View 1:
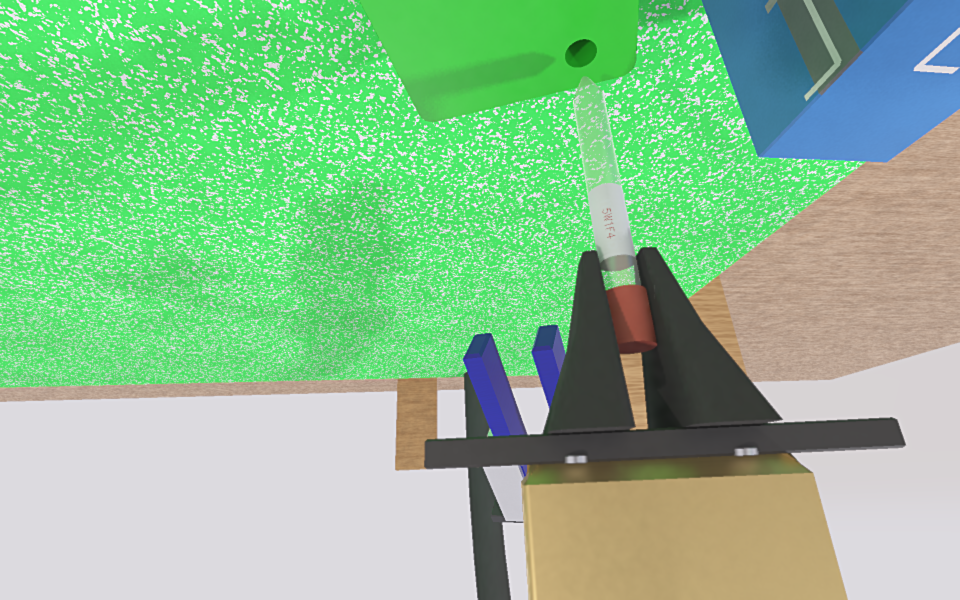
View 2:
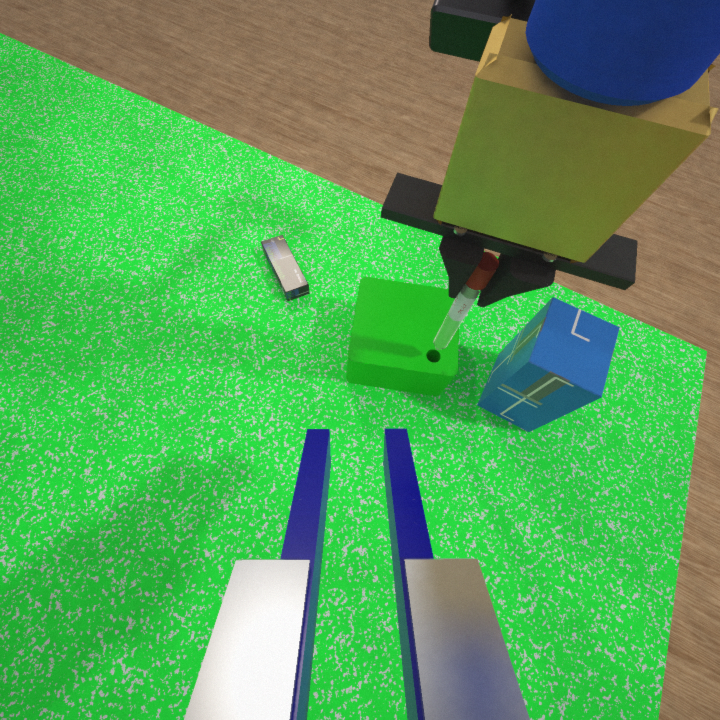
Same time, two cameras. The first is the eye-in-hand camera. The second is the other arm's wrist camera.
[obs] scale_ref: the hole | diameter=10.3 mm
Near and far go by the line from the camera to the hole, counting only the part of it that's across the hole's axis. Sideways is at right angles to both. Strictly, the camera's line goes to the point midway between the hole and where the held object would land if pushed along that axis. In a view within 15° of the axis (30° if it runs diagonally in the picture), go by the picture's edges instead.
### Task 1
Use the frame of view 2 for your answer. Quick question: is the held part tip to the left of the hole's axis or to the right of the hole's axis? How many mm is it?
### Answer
0.3 mm left

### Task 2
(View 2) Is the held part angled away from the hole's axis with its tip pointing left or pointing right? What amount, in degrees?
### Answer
0.3° right

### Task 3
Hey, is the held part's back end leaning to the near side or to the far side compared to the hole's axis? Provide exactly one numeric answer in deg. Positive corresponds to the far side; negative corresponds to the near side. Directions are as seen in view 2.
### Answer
-0.3
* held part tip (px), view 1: (584, 79)
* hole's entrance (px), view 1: (580, 53)
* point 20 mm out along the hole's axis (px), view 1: (589, 99)
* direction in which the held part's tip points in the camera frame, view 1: [-0.05, -0.92, 0.39]
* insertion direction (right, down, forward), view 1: [-0.05, -0.92, 0.39]
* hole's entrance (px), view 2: (433, 355)
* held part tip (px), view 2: (437, 348)
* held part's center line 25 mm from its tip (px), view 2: (447, 330)
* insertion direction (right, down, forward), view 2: [-0.06, 0.42, 0.91]
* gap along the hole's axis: 11.4 mm
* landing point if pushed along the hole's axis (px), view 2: (433, 355)
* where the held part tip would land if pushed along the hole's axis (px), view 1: (580, 53)

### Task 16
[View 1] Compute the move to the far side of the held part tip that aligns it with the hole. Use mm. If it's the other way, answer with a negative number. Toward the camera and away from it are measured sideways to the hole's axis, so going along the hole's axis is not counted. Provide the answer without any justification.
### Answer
+0.1
